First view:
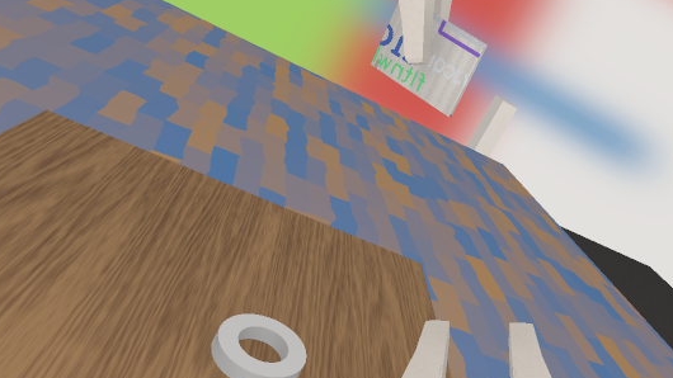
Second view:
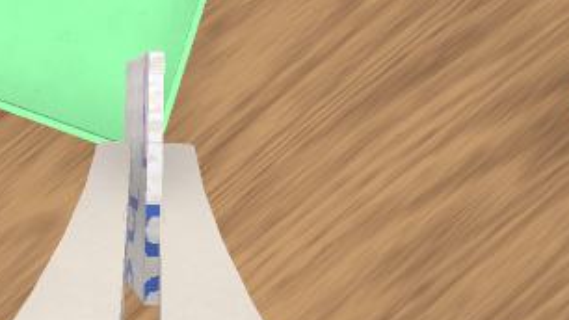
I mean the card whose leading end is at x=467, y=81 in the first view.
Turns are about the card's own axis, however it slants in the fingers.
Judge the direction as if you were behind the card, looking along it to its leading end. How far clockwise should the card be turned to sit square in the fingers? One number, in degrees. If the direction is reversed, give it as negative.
-9
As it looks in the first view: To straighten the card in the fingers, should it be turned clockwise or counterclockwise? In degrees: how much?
Clockwise, 9°
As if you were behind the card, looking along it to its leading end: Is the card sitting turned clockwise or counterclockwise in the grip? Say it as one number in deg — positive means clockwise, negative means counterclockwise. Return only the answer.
9
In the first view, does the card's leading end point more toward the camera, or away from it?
Toward
